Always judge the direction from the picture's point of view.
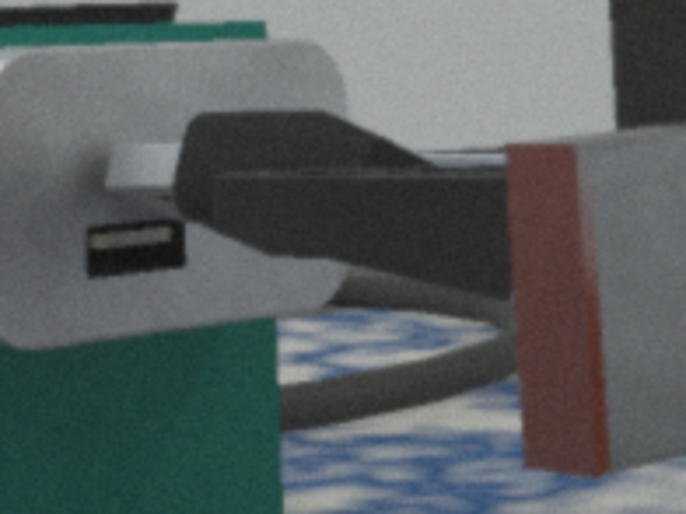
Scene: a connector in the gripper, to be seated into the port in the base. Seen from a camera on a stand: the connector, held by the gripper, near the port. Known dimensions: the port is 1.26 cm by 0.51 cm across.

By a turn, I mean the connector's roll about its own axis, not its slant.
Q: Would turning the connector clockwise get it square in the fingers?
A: No

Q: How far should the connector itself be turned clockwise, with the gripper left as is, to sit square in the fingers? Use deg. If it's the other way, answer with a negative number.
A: -23.4
